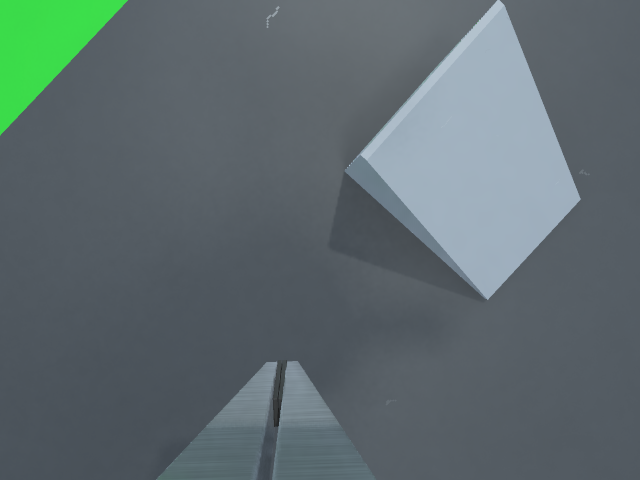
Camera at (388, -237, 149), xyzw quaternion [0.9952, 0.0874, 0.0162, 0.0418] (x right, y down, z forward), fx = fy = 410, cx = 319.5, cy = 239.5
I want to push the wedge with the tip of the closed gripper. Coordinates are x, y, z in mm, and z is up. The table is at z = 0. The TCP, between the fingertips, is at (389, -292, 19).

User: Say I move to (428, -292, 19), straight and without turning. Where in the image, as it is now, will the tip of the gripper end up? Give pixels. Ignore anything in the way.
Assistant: (398, 388)

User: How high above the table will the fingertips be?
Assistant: 19 mm

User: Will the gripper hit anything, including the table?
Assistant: No

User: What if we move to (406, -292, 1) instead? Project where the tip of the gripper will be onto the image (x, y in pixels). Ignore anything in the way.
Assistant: (329, 359)

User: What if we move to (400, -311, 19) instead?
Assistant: (305, 430)

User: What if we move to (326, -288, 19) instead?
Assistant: (88, 329)
